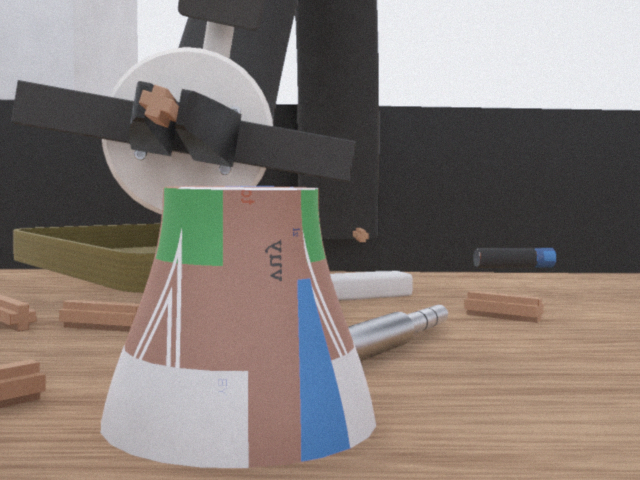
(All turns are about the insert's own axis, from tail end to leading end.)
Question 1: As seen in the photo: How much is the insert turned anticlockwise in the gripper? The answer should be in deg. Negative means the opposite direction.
-9
